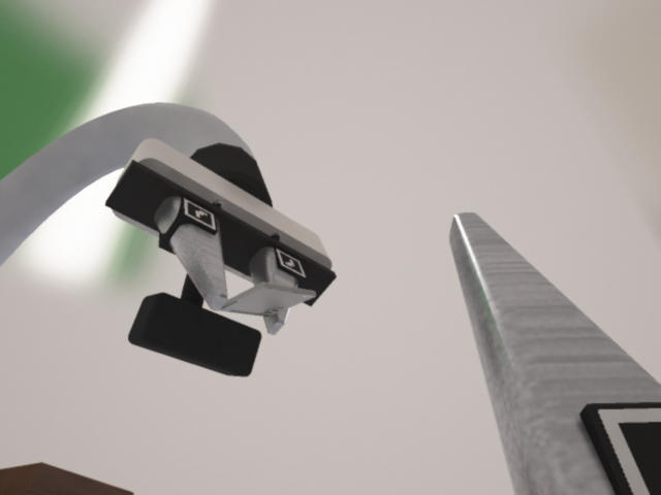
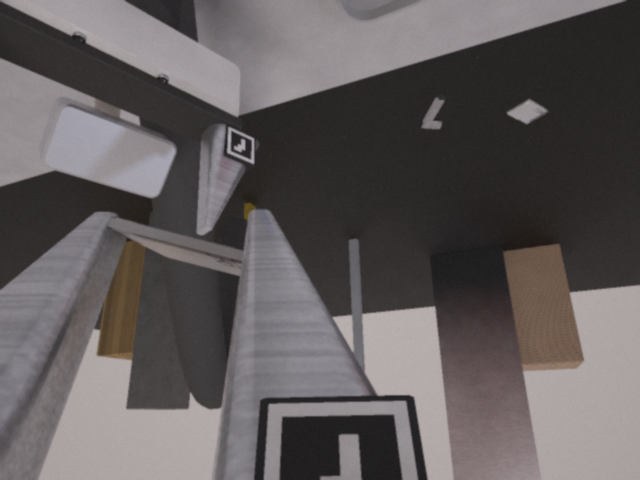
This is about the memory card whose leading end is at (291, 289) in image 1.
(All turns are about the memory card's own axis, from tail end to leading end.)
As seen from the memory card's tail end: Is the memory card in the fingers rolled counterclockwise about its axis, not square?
No

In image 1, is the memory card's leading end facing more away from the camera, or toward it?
Toward

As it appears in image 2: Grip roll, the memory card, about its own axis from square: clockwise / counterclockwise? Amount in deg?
Clockwise, 15 degrees

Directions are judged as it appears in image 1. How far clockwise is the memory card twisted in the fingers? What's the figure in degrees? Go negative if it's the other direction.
-15
